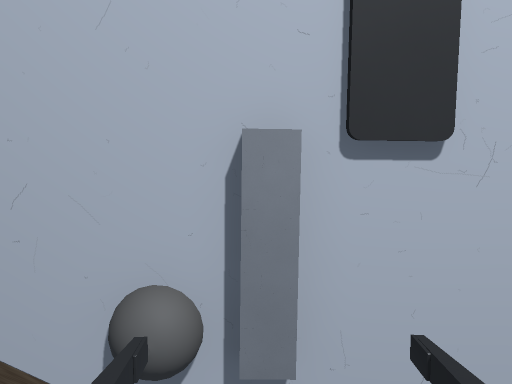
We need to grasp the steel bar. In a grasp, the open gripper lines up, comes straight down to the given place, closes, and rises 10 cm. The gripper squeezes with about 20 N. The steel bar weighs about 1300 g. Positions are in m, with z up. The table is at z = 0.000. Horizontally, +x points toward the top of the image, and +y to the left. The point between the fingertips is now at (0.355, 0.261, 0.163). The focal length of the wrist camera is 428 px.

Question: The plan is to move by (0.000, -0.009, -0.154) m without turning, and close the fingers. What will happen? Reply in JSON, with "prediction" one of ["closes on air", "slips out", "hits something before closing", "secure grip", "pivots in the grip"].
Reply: {"prediction": "secure grip"}
